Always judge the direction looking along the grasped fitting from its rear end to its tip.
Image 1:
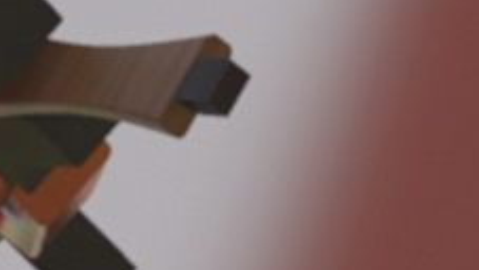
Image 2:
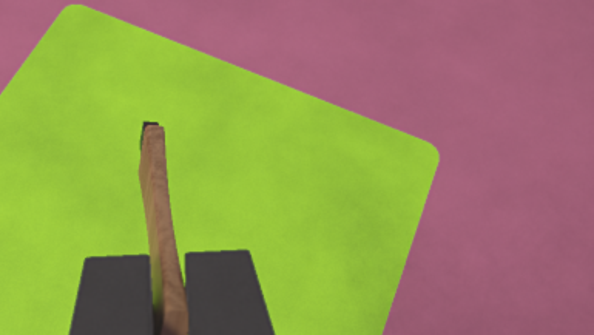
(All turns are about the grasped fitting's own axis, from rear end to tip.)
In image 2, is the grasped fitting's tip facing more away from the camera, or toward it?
Away
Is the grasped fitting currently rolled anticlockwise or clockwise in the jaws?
Clockwise
